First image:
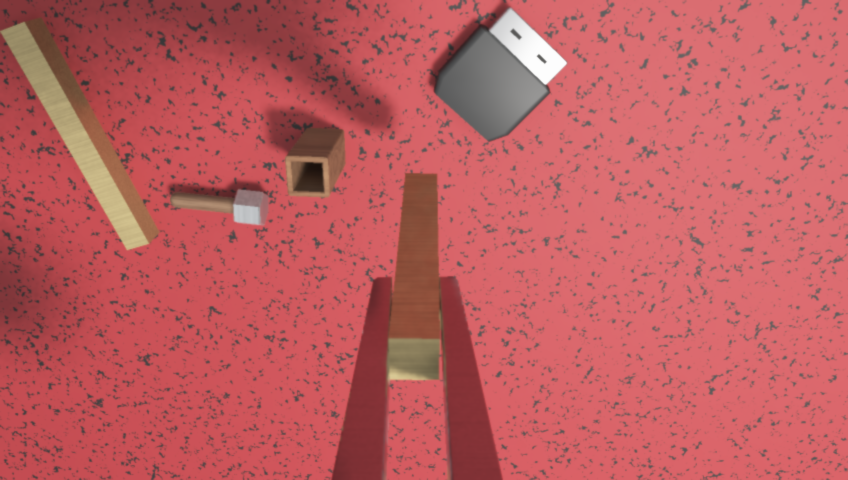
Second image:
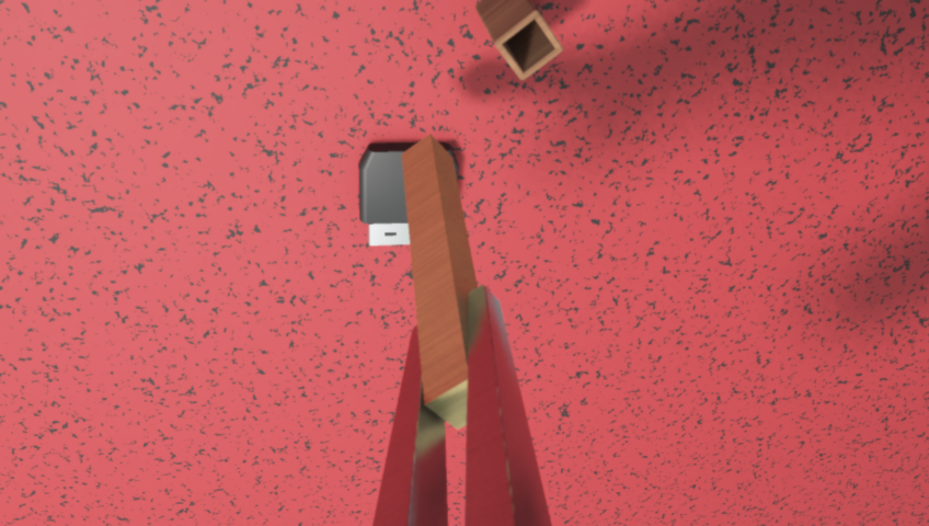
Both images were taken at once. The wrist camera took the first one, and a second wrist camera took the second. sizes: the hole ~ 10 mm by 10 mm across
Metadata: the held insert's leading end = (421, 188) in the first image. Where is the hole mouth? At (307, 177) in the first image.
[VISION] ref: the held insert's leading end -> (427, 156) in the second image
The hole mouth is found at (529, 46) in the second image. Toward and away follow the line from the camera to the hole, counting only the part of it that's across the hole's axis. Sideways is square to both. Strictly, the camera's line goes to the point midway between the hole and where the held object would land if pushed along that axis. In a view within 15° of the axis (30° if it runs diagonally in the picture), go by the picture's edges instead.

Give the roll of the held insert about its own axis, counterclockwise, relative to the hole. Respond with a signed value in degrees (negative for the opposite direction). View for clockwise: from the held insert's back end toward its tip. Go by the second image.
1
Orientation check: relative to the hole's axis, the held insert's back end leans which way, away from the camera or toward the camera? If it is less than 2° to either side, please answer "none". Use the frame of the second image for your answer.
none
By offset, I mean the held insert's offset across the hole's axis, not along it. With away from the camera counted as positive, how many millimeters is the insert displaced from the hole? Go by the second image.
11 mm
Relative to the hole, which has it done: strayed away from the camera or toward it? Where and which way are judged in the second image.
away
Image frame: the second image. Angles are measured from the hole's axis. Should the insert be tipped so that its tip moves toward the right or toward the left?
Its tip should move toward the left.
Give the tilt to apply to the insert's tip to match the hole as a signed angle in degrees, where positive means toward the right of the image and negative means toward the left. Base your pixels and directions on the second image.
-3°
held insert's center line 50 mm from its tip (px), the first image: (417, 271)
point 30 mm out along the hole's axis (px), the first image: (282, 217)
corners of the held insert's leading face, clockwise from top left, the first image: (405, 173), (437, 173), (437, 203), (405, 202)
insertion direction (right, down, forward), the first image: [0.07, -0.45, 0.89]
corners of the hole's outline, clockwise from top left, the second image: (502, 44), (535, 19), (555, 49), (524, 73)
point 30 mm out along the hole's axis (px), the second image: (560, 95)
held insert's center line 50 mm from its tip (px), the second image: (445, 280)
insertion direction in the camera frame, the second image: [-0.16, -0.59, 0.79]
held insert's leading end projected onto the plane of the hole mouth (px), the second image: (422, 138)
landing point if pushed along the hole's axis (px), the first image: (423, 175)
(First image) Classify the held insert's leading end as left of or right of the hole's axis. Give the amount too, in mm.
right, 33 mm
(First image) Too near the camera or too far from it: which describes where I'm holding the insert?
Too near the camera.
